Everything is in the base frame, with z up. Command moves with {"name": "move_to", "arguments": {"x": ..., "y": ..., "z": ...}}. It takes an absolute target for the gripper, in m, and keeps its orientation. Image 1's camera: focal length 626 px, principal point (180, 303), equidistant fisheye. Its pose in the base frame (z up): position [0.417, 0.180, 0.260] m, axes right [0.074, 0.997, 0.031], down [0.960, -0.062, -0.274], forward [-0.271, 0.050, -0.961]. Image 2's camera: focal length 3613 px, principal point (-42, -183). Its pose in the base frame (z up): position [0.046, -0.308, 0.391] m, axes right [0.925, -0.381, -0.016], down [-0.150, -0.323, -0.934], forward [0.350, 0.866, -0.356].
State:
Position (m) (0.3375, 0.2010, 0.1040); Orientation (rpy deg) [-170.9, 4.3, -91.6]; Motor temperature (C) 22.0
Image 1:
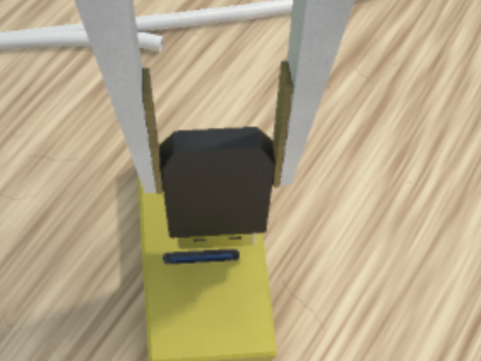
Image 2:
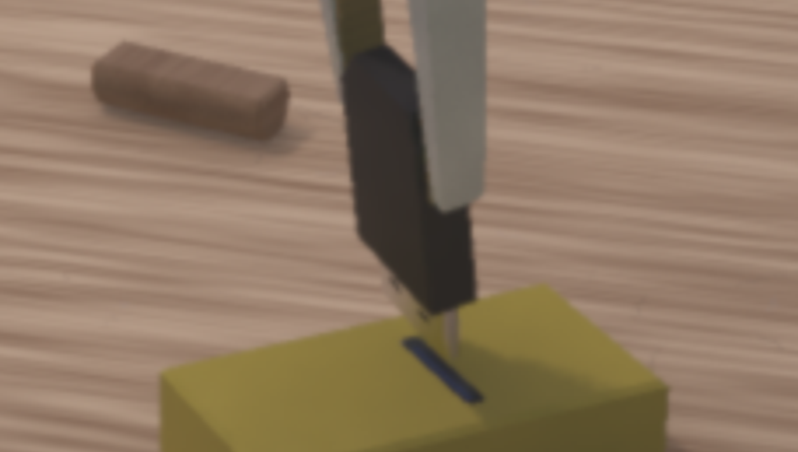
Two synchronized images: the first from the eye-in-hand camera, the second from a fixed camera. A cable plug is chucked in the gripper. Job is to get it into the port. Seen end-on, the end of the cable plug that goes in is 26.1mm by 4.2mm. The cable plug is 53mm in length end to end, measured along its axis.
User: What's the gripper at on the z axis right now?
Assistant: 0.1040 m
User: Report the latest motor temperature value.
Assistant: 22.0 C
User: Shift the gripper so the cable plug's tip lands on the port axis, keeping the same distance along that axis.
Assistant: {"name": "move_to", "arguments": {"x": 0.3393, "y": 0.1962, "z": 0.1040}}
